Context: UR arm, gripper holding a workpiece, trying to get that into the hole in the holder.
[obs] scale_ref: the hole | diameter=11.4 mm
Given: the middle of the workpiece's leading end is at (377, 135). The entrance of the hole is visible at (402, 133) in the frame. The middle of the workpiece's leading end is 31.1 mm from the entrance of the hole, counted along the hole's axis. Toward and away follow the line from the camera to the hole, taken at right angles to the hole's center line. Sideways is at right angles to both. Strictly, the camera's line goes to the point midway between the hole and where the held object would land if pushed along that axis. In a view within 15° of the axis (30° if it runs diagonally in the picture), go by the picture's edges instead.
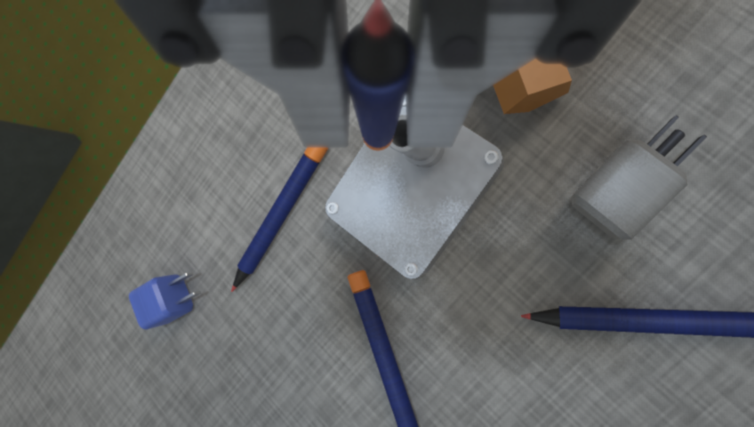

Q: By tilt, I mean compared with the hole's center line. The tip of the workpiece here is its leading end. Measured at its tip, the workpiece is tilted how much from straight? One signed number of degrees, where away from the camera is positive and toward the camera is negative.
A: +18°
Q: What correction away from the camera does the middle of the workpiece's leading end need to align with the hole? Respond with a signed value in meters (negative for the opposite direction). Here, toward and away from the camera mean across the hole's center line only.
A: 0.0036
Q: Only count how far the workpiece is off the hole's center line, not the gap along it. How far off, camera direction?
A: 3.6 mm too close to the camera.
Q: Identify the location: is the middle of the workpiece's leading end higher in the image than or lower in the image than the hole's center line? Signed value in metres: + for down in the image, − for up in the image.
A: 0.0055
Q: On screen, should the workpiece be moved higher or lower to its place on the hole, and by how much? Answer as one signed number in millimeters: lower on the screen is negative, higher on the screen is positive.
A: +5.5 mm
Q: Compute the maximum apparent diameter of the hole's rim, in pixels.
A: 28 px
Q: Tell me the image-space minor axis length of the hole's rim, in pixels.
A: 26 px
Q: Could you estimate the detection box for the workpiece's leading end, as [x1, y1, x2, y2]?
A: [365, 122, 390, 148]
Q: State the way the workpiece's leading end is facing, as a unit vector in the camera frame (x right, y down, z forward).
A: [0.00, -0.06, 1.00]
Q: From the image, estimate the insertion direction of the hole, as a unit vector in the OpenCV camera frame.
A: [0.33, 0.01, 0.94]
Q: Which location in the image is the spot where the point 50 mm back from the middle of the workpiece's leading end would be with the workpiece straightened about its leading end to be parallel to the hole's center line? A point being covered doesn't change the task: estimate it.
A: (308, 97)
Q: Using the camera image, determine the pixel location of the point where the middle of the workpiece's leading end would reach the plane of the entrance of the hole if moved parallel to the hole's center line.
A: (402, 149)
